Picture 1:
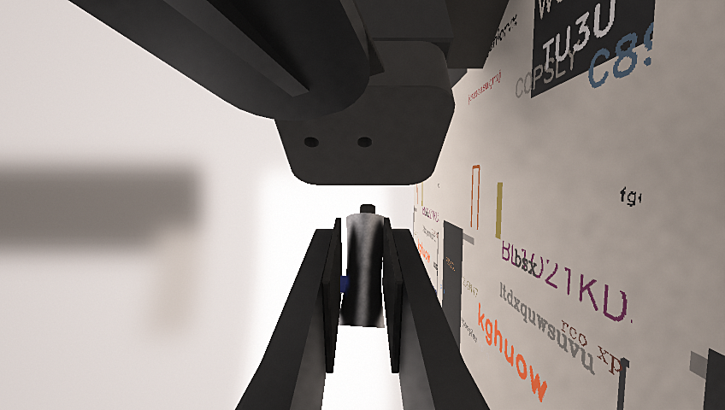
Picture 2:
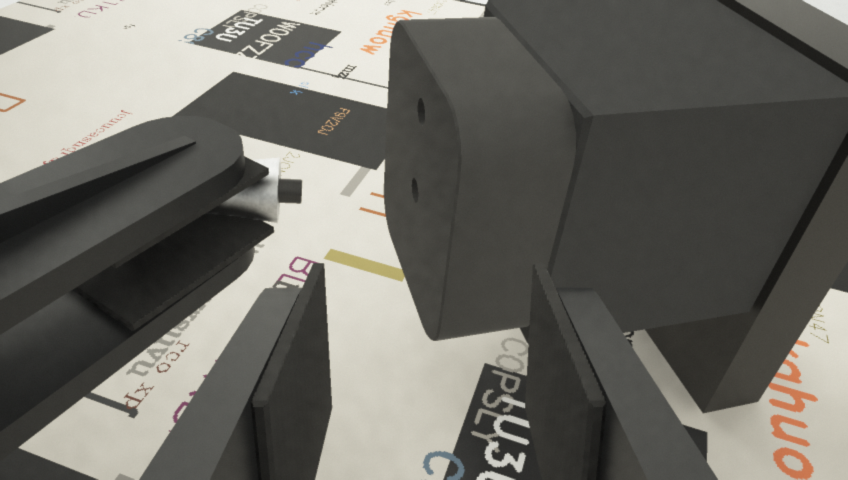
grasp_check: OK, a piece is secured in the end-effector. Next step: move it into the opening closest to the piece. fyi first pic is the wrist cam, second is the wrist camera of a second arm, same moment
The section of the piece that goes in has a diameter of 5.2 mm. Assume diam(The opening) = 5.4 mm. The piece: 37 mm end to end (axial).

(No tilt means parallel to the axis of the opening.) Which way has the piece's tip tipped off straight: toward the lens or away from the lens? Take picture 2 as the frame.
Toward the lens, by 5°.
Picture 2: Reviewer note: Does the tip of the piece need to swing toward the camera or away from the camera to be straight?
The tip needs to swing 5° away from the camera.
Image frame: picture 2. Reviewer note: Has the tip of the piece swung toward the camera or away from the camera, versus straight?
The tip has swung 5° toward the camera.
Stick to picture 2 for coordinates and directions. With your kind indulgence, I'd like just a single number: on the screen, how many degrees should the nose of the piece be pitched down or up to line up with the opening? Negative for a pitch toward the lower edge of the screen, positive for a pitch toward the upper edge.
+8°
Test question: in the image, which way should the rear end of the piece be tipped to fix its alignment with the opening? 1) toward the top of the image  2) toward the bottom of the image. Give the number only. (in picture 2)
2
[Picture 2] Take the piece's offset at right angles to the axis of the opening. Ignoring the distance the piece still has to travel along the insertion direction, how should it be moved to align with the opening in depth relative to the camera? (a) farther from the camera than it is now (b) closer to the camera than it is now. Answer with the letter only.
b
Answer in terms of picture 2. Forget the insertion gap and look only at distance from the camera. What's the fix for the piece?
Move it toward the camera.
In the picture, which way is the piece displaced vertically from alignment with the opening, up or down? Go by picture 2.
Up
